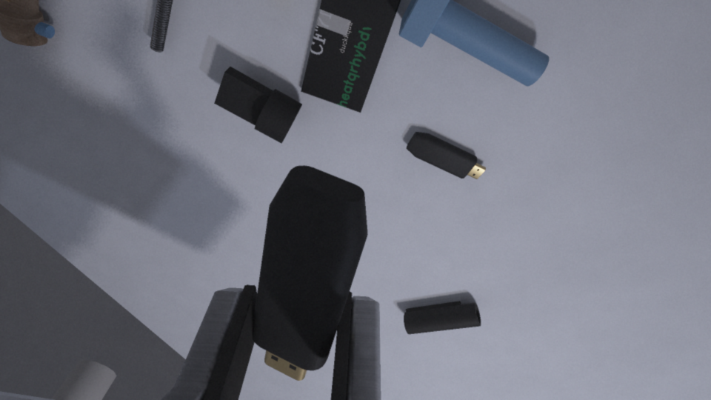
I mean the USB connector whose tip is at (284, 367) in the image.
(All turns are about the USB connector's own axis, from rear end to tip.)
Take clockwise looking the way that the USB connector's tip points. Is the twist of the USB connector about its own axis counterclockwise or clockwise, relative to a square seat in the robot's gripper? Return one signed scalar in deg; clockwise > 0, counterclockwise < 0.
18
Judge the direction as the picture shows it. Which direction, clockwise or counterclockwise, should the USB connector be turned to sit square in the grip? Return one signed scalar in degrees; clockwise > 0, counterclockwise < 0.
-18
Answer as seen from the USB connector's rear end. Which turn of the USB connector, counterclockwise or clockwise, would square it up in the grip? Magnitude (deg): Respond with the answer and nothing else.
Counterclockwise, 18°
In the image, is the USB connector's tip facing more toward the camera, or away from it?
Away
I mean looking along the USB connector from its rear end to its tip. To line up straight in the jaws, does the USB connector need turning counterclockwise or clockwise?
Counterclockwise
